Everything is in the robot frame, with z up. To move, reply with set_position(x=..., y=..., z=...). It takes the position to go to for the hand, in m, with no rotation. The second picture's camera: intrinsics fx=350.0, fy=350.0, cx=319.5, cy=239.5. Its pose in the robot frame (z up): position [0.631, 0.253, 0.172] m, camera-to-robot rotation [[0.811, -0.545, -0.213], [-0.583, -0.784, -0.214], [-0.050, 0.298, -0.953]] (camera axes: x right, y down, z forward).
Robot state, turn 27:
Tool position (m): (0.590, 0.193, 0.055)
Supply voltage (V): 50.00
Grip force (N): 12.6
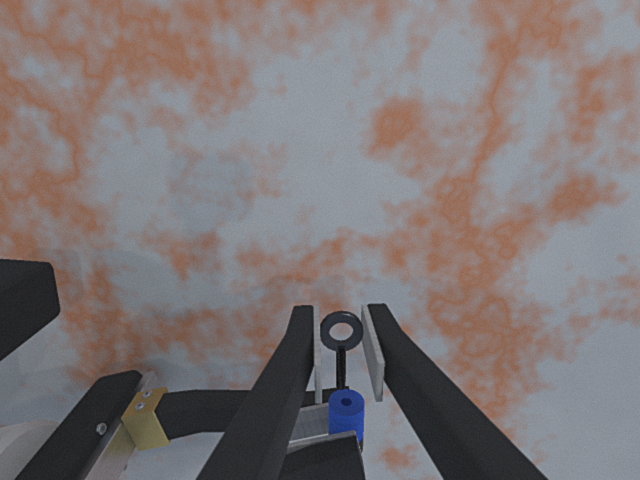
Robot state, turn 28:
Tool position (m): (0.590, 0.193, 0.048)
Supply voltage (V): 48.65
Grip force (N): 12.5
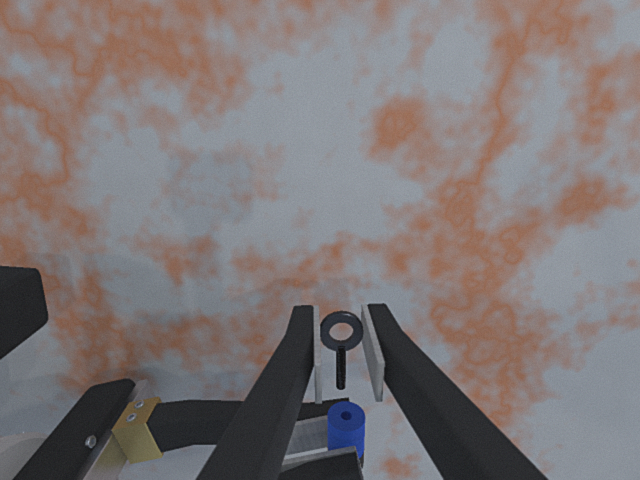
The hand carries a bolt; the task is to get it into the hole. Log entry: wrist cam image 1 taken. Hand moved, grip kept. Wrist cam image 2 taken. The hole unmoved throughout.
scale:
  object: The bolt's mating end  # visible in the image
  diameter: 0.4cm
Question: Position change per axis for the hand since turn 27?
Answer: (0.000, 0.000, -0.007)
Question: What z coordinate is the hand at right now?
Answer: 0.048
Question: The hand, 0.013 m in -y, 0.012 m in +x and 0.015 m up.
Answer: set_position(x=0.602, y=0.180, z=0.063)
